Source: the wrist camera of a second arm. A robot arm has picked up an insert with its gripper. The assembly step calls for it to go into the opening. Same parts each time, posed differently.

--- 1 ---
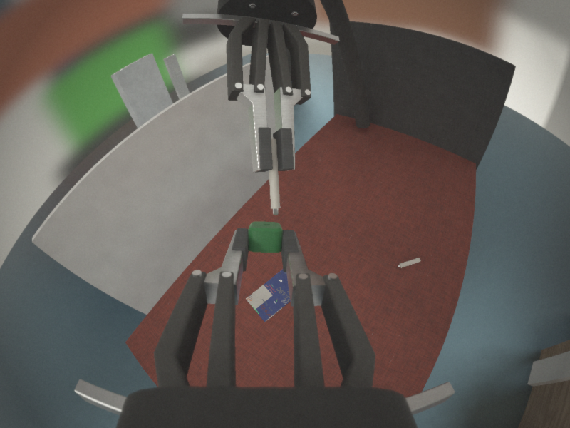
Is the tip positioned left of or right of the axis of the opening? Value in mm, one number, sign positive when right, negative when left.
6.0

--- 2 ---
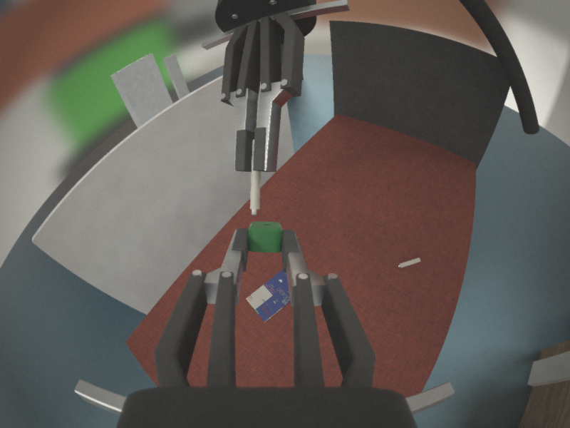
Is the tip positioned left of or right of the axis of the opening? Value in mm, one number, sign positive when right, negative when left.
-8.9

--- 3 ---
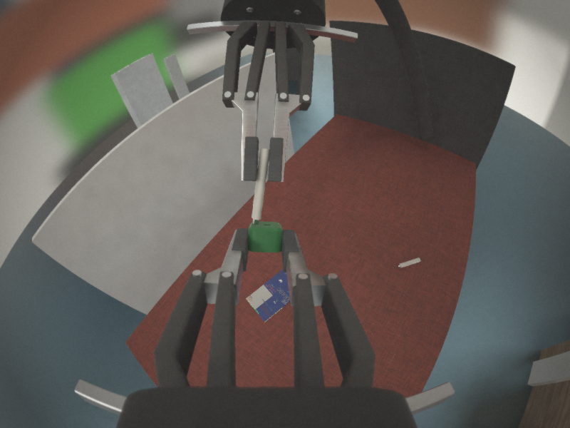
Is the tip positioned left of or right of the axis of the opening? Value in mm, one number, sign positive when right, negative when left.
-8.2

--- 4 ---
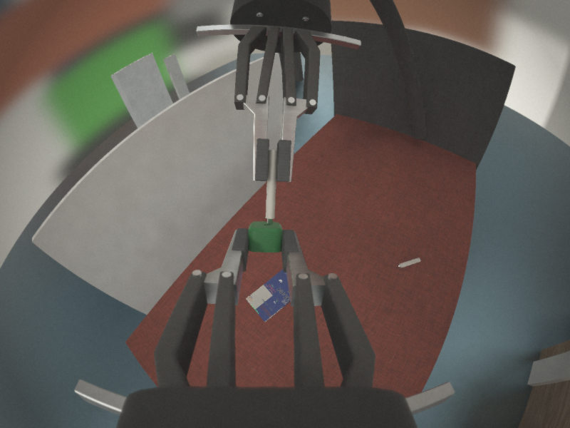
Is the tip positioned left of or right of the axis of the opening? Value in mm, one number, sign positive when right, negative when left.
2.0

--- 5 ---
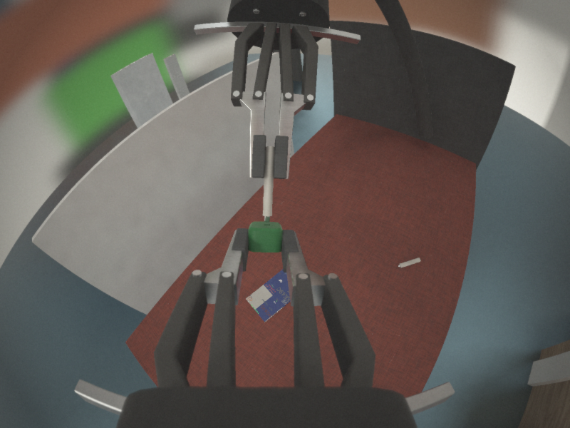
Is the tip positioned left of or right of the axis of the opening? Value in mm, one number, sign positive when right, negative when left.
0.0

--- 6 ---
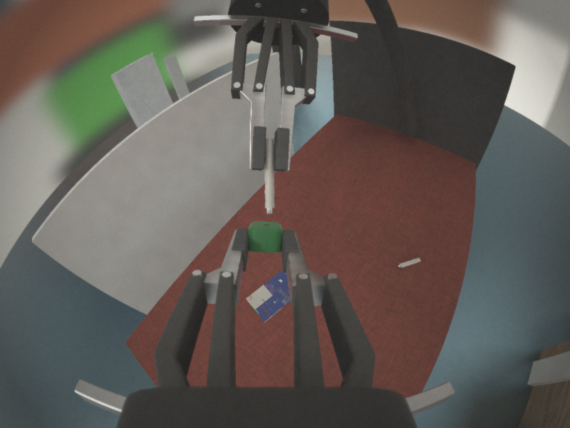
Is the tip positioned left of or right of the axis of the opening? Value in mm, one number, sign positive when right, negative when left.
1.9

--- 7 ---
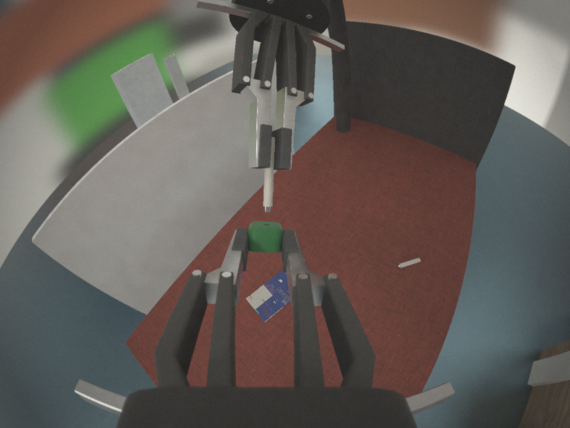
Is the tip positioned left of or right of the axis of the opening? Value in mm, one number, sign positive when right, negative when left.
0.1
